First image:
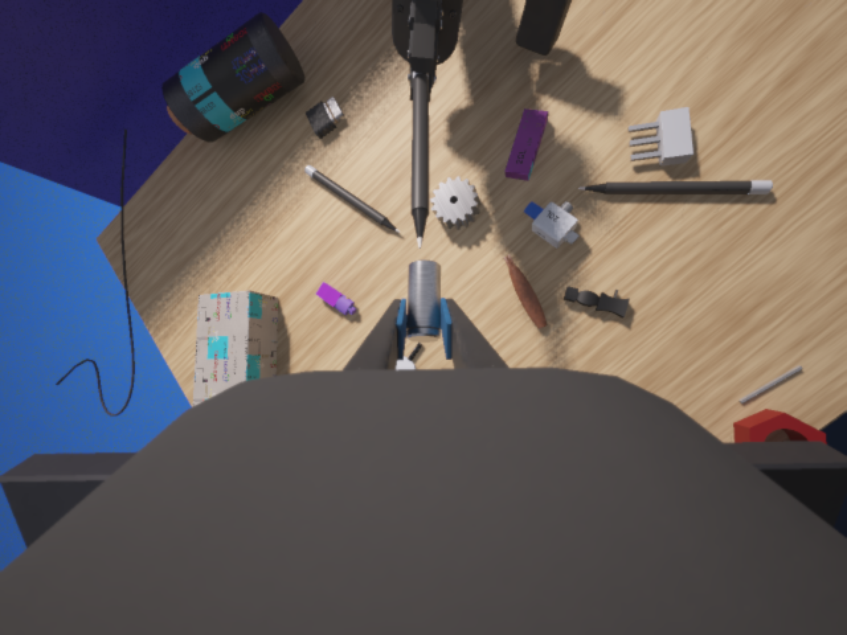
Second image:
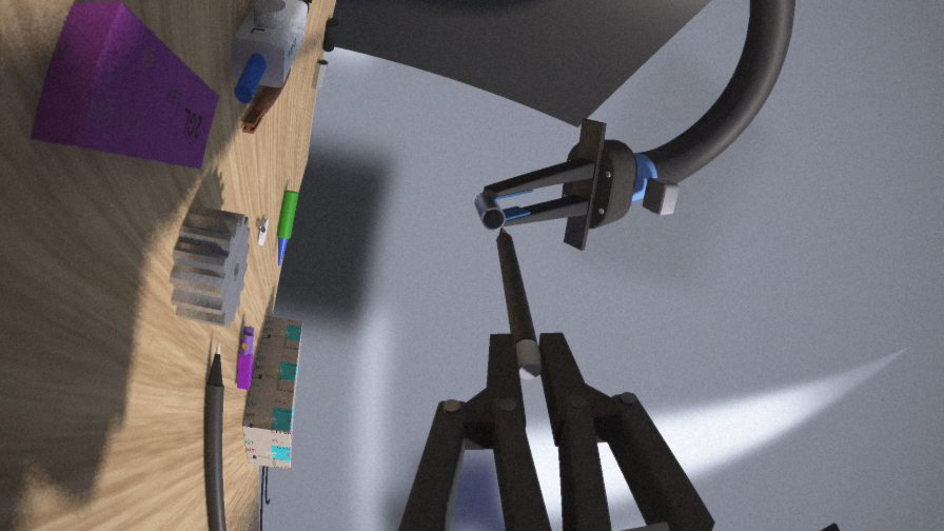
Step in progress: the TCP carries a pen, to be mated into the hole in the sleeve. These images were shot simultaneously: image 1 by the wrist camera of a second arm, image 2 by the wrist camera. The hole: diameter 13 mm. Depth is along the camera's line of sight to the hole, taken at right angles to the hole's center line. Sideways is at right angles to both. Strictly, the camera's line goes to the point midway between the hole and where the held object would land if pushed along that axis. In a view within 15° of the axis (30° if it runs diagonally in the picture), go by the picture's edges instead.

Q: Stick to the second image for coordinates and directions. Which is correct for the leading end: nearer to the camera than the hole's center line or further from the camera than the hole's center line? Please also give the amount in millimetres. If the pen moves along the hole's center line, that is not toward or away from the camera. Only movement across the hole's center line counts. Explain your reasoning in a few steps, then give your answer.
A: The second image: leading end at (501, 227), hole at (493, 219)
The first image: leading end at (419, 248), hole at (424, 266)
Let g be the gap along the axis, d the offset away from the second image's camera, and s the offset to the right in the second image
s ≈ 2.3 mm
In the second image it looks 6.5 mm out along the axis: 0.39 g + 0.92 d - 0.01 s = 6.5
In the first image it looks 8.4 mm out along the axis: 0.92 g + 0.19 d + 0.35 s = 8.4
Solving: g = 7.4 mm, d = 3.9 mm
Final answer: Further, 3.9 mm

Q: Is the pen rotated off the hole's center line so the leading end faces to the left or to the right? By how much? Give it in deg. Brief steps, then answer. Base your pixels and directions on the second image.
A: Leading end at (501, 227)
50 mm back along its center line: (509, 264)
If it were straight, that would be at (520, 264)
The difference has a component of 10.5 px to the left
At about 1.98 px/mm, that's 10.5 / 1.98 = 5.3 mm
Its tail end leans asin(5.3 / 50) = 6° that way, so its leading end points to the right
Final answer: Right, 6 degrees

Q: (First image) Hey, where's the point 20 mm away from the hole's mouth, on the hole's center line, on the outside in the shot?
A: (425, 228)

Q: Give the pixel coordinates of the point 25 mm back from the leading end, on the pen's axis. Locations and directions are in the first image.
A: (420, 204)

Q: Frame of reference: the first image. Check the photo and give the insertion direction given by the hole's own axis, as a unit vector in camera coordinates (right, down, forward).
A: [-0.01, 0.96, -0.27]

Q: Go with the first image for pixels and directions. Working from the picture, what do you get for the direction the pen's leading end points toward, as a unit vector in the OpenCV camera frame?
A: [0.00, 0.93, -0.38]

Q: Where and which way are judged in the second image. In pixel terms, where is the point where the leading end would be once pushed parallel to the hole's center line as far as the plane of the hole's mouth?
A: (499, 222)

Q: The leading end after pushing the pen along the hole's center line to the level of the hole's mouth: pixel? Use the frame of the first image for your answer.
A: (419, 262)
